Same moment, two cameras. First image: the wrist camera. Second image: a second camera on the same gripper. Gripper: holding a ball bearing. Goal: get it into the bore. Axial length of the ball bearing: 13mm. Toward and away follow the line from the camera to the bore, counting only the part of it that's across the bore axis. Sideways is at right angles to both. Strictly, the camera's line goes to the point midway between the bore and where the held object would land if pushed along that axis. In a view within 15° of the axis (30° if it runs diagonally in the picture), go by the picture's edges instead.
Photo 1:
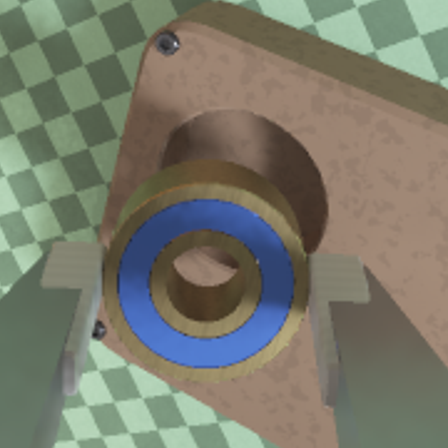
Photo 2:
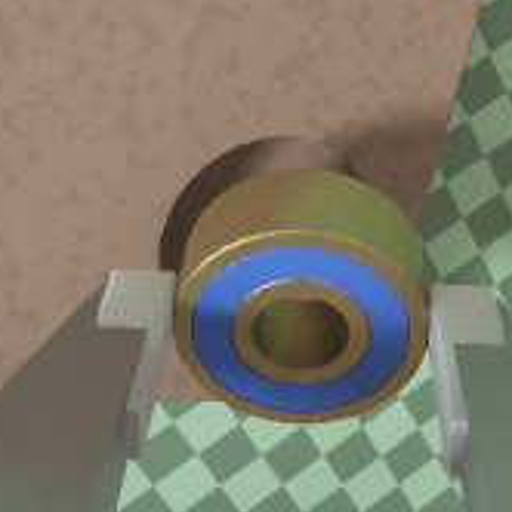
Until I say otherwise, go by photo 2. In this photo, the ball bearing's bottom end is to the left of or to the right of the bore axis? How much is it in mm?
1.9 mm right
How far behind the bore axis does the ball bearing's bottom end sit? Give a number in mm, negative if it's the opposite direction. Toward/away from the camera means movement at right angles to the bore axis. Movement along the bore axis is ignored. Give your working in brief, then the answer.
Photo 2: leading end at [304, 265], bore at [270, 240]
Photo 1: leading end at [207, 251], bore at [238, 194]
Let g be the gap along the axis, d the offset away from photo 2's camera, and s the offset to the right in photo 2
s ≈ 1.9 mm
In photo 2 it looks 5.7 mm out along the axis: 0.57 g + 0.82 d - 0.01 s = 5.7
In photo 1 it looks 11.1 mm out along the axis: 0.58 g - 0.37 d + 0.72 s = 11.1
Solving: g = 14.7 mm, d = -3.2 mm
Answer: -3.2
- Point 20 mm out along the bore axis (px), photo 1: [194, 248]
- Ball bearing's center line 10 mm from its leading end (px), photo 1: [206, 276]
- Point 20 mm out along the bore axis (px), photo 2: [317, 309]
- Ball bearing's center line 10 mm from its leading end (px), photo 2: [301, 317]
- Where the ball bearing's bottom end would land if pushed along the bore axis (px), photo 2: [270, 218]
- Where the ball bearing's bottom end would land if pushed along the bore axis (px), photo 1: [238, 212]
